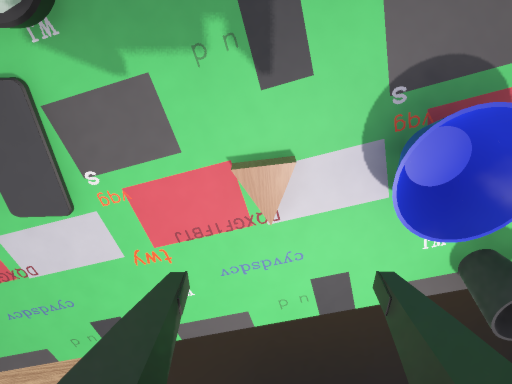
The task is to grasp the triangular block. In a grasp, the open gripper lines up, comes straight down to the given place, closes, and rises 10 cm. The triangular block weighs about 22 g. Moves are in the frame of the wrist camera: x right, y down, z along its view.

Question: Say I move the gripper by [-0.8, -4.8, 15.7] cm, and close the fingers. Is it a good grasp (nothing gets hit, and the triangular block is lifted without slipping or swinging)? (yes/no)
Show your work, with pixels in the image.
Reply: Open fingertips: [215, 187] and [306, 187]
Their height above the table: 0.7 cm
Way in: clear.
The fingers overlap it by 1.0 cm from their tips.
Width at the pads: 4.2 cm
Once gripped, the pads press on it about 25° from head-on.
Weight: about 22 g
Center of mass: [266, 183], 0.5 cm horizontally from the middle of where it's gripped
The pads can hold that.
Answer: yes
